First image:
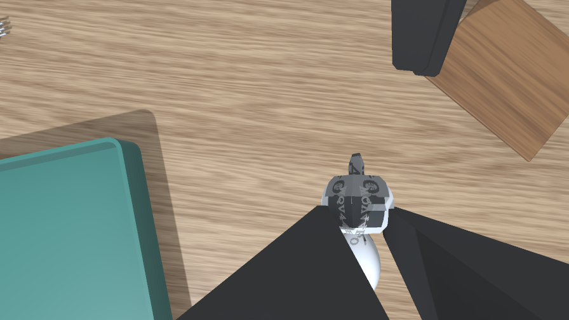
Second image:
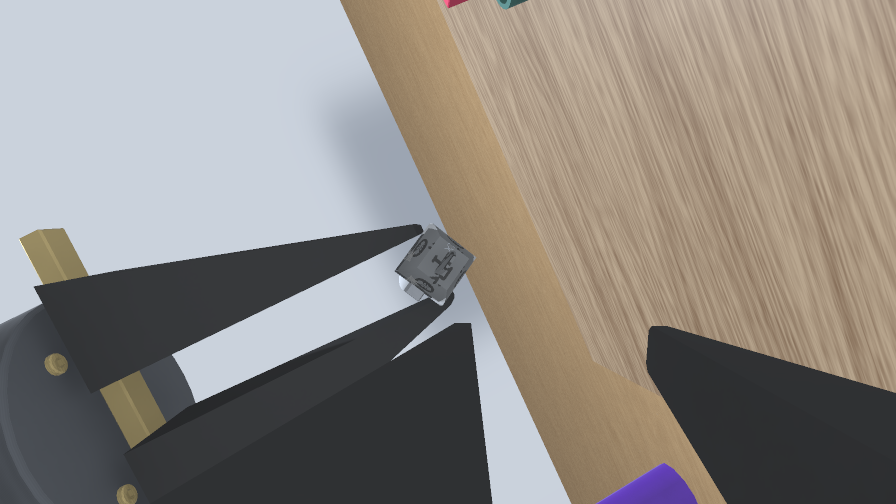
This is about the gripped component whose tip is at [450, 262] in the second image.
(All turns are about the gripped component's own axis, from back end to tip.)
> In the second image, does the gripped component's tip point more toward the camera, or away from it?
toward

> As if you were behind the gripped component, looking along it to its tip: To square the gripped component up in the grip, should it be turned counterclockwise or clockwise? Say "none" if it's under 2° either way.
counterclockwise

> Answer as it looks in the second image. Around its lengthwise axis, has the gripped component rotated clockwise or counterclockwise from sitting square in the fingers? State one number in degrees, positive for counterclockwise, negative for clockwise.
27

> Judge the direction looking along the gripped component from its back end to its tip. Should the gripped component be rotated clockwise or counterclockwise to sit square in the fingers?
counterclockwise

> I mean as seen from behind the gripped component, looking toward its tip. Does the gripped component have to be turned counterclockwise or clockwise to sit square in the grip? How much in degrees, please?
27° counterclockwise
